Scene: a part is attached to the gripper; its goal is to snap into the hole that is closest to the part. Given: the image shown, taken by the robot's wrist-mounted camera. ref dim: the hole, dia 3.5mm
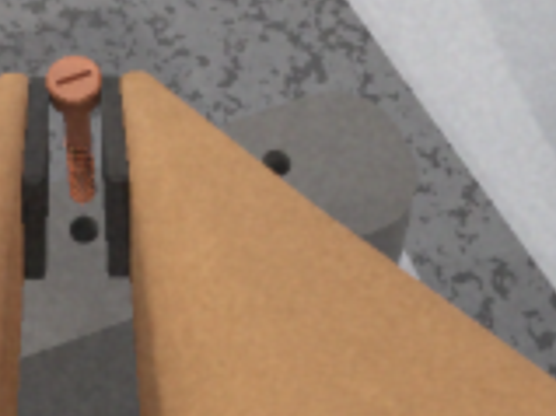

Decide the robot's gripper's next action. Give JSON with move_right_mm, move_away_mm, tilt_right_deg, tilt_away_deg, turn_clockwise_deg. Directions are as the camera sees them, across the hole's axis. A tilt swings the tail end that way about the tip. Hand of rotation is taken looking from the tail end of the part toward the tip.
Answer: {"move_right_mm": 0.0, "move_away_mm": -0.2, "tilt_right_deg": 1, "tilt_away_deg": -2, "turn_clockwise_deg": 0}
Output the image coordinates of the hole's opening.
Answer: (84, 229)
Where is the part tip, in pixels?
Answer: (82, 192)
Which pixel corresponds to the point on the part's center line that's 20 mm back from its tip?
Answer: (74, 90)
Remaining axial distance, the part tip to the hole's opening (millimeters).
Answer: 8.3 mm
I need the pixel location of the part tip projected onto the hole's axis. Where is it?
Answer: (82, 194)
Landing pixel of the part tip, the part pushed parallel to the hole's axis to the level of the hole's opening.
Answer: (84, 227)
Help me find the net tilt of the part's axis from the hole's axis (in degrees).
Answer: 2.5°
